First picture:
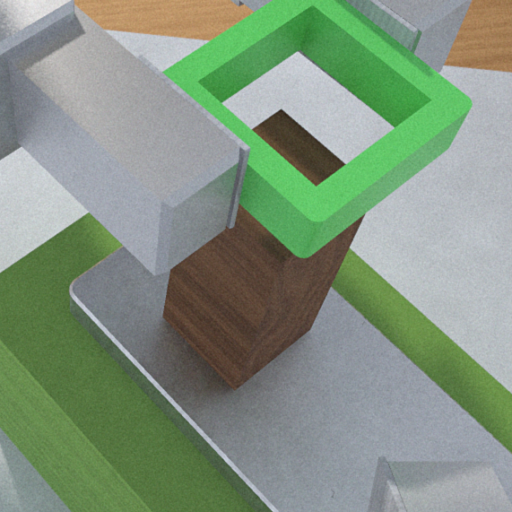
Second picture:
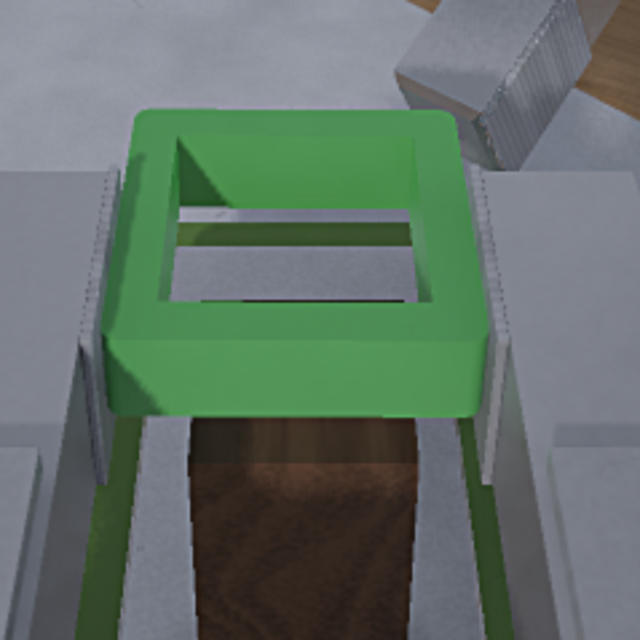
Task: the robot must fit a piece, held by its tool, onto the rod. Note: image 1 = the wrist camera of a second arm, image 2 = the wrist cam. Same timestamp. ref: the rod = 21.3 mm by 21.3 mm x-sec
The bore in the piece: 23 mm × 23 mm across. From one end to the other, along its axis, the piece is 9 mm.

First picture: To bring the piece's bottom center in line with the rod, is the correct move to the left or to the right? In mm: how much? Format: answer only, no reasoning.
Left, 0.5 mm
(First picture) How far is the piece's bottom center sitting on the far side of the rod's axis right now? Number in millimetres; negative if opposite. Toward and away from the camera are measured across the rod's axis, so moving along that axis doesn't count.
0.7
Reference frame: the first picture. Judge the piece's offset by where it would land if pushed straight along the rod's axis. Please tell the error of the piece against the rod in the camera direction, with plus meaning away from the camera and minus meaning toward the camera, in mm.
+0.7 mm
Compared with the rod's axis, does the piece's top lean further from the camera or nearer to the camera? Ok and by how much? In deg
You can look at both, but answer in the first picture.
0 degrees
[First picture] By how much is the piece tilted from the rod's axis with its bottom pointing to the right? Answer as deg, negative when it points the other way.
0
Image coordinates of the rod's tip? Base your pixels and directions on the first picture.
(281, 182)
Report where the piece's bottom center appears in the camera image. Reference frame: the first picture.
(300, 133)
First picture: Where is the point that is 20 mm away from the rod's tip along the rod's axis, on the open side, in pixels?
(308, 96)
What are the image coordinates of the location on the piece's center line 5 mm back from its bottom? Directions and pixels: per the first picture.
(308, 110)
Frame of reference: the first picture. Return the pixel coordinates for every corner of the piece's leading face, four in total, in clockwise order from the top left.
(148, 120), (299, 20), (454, 145), (302, 263)
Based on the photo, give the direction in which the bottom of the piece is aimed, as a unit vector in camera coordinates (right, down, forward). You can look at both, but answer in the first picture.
[-0.02, 0.45, 0.90]
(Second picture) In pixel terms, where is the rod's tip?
(302, 376)
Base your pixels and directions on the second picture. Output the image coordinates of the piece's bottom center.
(294, 287)
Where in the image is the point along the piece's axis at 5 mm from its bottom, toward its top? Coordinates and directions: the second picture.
(294, 247)
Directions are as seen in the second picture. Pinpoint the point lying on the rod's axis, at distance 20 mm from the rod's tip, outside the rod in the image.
(303, 218)
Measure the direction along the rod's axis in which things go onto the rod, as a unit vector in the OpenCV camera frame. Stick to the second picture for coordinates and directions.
[0.00, 0.86, 0.52]
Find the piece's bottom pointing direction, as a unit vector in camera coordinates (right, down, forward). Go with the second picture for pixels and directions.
[-0.01, 0.86, 0.52]
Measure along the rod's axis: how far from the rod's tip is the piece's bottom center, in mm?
11.5 mm
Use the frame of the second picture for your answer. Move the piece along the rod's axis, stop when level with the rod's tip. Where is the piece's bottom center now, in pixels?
(294, 375)
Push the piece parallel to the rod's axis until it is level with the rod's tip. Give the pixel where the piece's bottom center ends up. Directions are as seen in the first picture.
(285, 180)
